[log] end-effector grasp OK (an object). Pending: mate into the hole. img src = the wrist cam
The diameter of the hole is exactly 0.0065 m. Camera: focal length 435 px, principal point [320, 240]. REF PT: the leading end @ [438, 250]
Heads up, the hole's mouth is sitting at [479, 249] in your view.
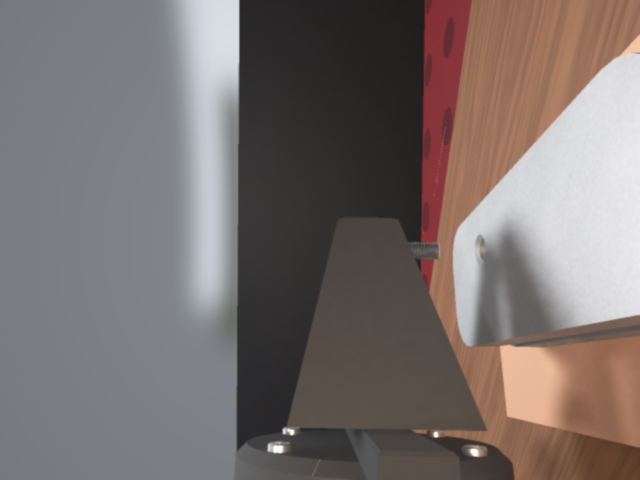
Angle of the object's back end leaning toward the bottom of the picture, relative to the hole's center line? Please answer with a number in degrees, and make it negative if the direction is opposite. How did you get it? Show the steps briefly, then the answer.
Leading end at [438, 250]
10 mm back along its center line: [402, 250]
If it were straight, that would be at [402, 250]
The difference has a component of 0.0 px toward the top of the picture
At about 3.55 px/mm, that's 0.0 / 3.55 = 0.0 mm
Its back end leans asin(0.0 / 10) = 0° that way
Answer: 0
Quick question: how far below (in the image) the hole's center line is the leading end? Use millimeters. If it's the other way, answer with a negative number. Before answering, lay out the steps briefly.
Leading end at [438, 250], hole at [479, 249]
Gap along the axis ≈ 11.8 mm
Pushed straight in, it lands at [480, 251]
Its miss has a component of 2.1 px toward the bottom of the picture
Scale that way ≈ 3.56 px/mm
Offset = 2.1 / 3.56 = 0.6 mm
Answer: 0.6
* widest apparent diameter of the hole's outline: 23 px
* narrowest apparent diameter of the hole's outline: 8 px
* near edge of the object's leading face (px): [440, 250]
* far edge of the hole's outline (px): [475, 249]
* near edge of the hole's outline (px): [484, 249]
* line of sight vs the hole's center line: 71°
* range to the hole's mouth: 13.0 cm
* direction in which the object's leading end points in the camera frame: [1.00, 0.01, -0.02]
